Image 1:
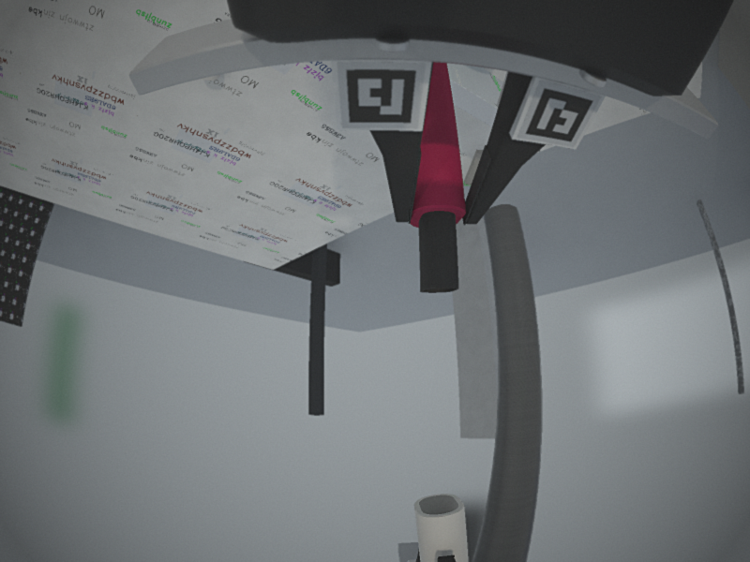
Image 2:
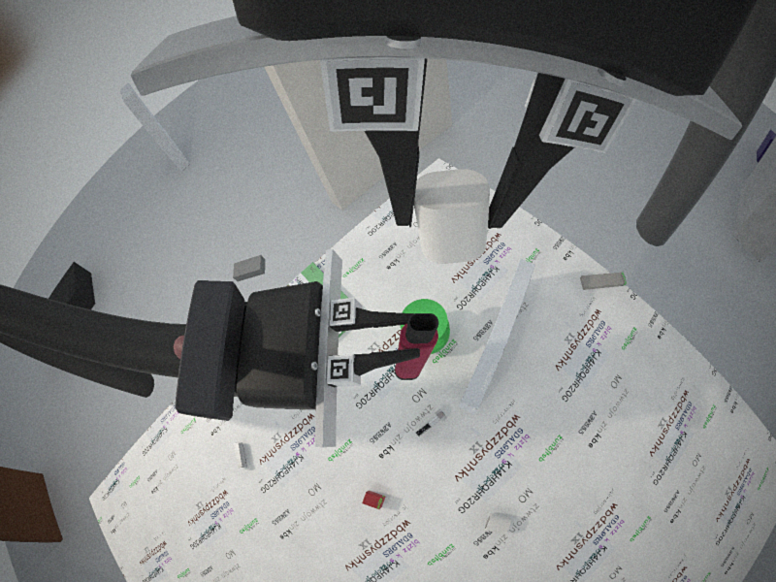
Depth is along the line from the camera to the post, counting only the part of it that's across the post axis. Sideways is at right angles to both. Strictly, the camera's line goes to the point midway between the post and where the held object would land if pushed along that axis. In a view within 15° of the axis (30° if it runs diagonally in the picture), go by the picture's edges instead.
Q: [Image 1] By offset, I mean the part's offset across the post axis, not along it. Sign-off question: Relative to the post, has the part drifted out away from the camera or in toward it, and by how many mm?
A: Out away from the camera, 2.9 mm
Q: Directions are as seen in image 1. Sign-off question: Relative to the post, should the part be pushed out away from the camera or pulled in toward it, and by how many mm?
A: In toward the camera, 2.9 mm
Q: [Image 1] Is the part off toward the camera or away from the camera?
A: away from the camera
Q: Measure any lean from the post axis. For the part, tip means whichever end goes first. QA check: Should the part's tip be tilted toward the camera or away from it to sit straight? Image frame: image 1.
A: The tip should be tilted 10° toward the camera.
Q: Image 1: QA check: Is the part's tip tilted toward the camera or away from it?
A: The tip is tilted 10° away from the camera.
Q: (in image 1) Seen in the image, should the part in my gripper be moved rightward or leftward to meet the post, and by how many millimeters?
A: Leftward, 1.4 mm
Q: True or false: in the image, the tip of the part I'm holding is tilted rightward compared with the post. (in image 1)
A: False
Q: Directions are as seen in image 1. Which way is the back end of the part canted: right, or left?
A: It's canted right.
